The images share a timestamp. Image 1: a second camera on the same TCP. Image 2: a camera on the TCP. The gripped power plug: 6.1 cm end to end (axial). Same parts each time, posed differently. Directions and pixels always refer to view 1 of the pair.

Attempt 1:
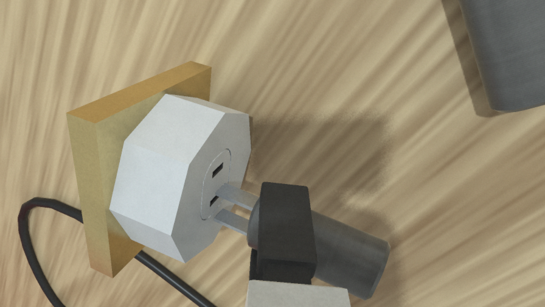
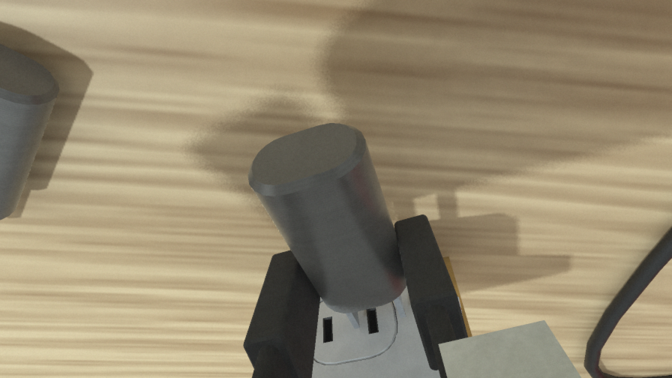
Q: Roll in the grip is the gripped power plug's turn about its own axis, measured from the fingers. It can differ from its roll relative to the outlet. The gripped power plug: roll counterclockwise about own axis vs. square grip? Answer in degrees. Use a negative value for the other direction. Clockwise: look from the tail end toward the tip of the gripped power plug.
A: 0

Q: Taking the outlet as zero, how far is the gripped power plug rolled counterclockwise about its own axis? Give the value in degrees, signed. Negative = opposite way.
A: +3

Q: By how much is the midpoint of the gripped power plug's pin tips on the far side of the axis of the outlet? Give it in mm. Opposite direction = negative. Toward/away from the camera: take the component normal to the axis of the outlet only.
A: +7
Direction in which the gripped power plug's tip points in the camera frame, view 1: [-0.90, -0.34, 0.28]

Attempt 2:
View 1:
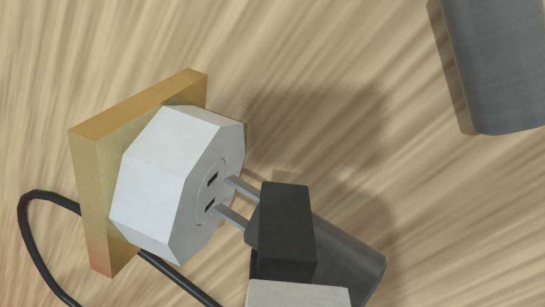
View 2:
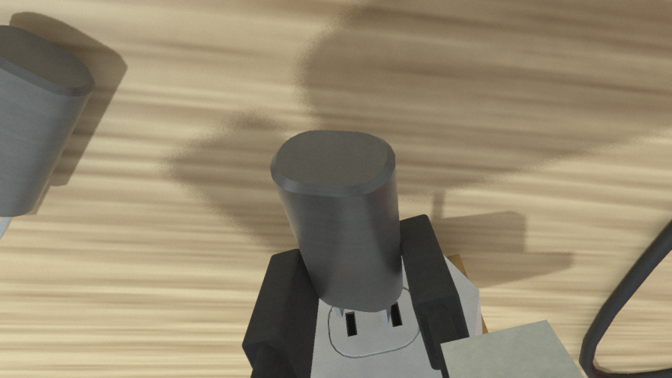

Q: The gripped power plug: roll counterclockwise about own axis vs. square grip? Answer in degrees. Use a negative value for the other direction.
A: -20

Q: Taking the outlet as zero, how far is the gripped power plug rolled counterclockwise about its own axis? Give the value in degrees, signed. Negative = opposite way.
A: -19

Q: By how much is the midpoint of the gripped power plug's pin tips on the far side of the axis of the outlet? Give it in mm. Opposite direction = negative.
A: -1
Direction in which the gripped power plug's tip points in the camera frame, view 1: [-0.84, -0.48, 0.25]
